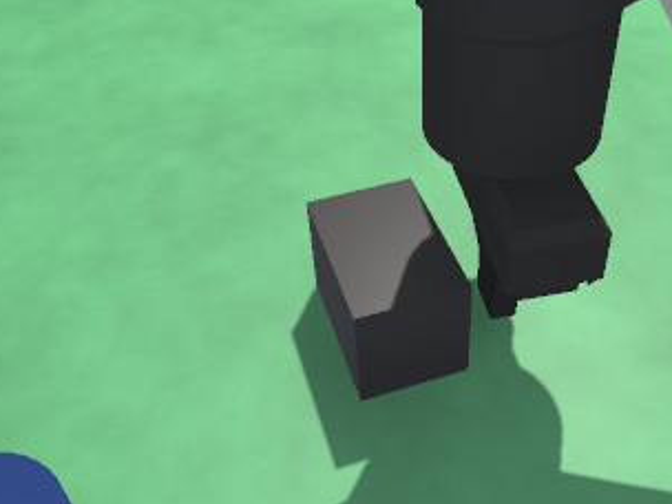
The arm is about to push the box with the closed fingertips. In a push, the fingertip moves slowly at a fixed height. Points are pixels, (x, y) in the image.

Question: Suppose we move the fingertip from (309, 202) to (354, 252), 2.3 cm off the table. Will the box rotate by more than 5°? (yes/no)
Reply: no
